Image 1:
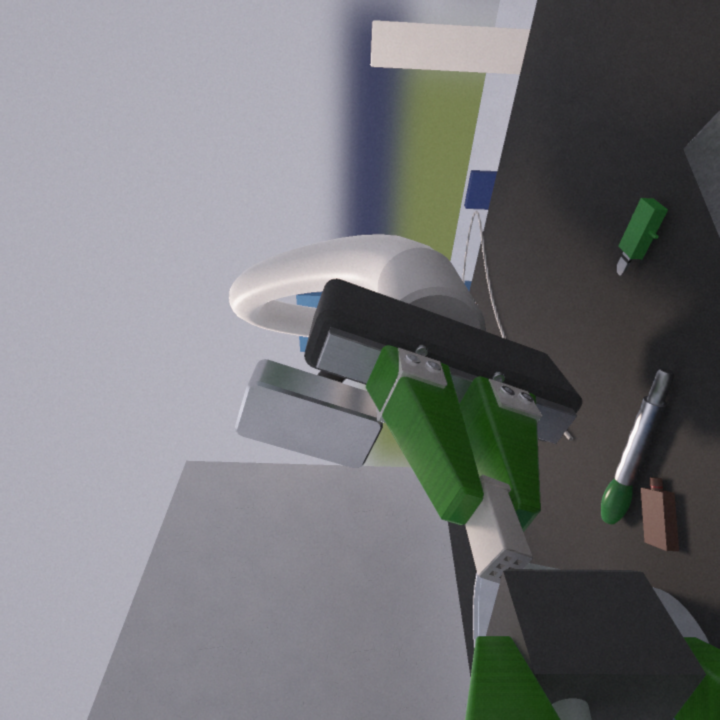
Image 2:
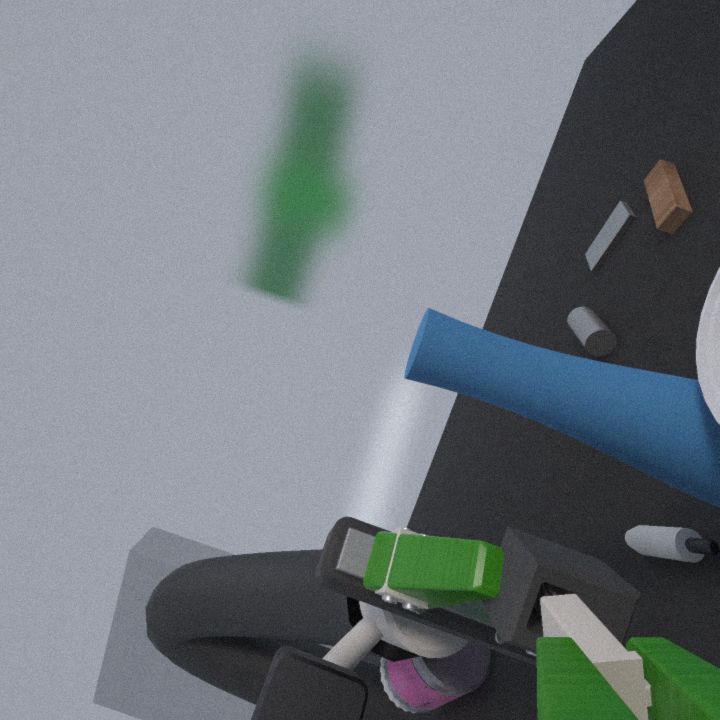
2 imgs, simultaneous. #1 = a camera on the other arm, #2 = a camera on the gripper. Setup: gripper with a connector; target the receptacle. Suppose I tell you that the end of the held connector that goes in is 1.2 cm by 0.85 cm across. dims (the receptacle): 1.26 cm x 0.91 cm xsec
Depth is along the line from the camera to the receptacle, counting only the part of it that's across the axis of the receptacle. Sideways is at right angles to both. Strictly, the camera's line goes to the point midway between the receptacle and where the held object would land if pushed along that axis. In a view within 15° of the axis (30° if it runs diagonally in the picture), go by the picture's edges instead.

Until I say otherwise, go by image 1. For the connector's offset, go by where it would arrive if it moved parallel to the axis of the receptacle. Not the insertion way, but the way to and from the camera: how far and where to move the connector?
1 mm closer to the camera
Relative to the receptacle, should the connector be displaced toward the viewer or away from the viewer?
Toward the viewer
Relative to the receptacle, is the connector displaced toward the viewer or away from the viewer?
Away from the viewer
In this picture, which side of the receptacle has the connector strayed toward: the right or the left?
It has strayed toward the left.
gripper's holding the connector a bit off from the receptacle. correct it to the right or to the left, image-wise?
to the right
